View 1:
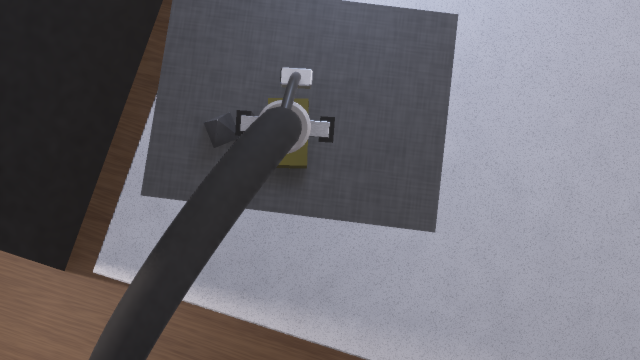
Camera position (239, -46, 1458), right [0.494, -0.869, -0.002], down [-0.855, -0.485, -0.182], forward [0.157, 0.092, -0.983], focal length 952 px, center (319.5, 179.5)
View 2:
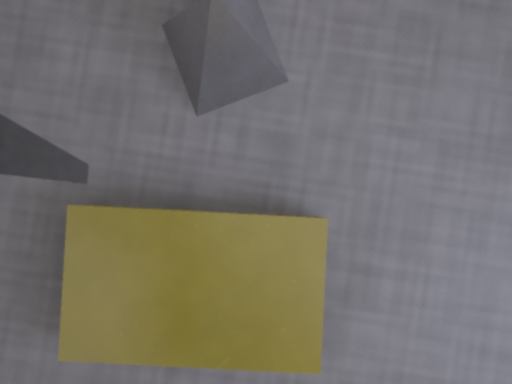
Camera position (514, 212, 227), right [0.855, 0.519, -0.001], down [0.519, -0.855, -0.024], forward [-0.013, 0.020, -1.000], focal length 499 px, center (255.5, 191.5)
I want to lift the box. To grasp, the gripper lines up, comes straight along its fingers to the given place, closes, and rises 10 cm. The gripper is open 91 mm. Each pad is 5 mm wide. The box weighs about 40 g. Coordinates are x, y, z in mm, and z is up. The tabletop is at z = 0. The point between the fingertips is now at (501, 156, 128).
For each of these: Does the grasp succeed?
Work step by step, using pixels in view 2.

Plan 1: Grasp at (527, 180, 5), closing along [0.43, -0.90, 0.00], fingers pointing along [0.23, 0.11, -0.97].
Open fingertips: (232, 383) and (254, 178)
Their height above the table: 5 mm
Way in: clear.
The fingers overlap it by 20 mm from their tips.
Width at the pads: 63 mm
Once gripped, the pads press on it head-on.
Weight: about 40 g
Center of mass: (196, 284)
The pads can hold that.
Answer: Yes.
